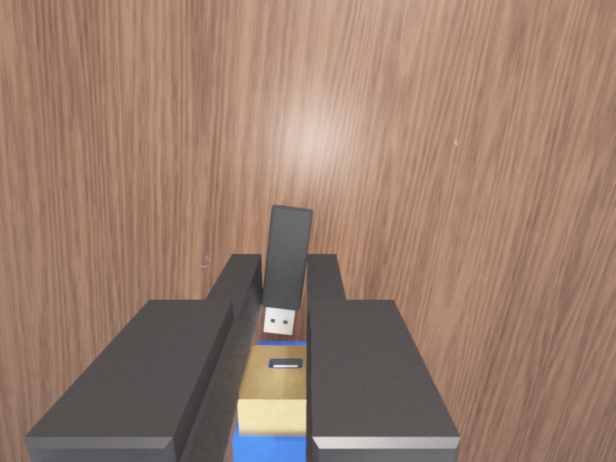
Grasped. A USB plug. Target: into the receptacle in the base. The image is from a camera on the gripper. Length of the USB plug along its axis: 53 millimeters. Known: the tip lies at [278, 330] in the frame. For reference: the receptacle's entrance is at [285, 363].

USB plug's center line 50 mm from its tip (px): [291, 217]
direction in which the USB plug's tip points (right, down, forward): [-0.13, 0.96, 0.24]
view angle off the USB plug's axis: 59.8°
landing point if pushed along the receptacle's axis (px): [278, 349]
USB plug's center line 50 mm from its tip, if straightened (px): [275, 216]
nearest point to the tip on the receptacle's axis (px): [285, 343]
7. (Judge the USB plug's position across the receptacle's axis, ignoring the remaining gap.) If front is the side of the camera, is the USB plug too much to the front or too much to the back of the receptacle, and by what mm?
Too much to the back, 9.8 mm.
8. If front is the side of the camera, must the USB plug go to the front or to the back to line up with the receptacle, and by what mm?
To the front, 9.8 mm.
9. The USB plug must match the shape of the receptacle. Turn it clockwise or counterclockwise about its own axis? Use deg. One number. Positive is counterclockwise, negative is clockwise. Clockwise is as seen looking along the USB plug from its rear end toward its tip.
-0.4
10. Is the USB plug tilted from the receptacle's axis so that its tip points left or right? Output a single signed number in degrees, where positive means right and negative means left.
-7.3
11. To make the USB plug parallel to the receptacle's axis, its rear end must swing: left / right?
left
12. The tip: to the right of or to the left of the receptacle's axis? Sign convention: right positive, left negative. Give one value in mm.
-2.9
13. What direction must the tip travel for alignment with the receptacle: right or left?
right
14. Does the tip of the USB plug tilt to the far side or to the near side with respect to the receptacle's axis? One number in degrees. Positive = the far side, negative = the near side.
0.0
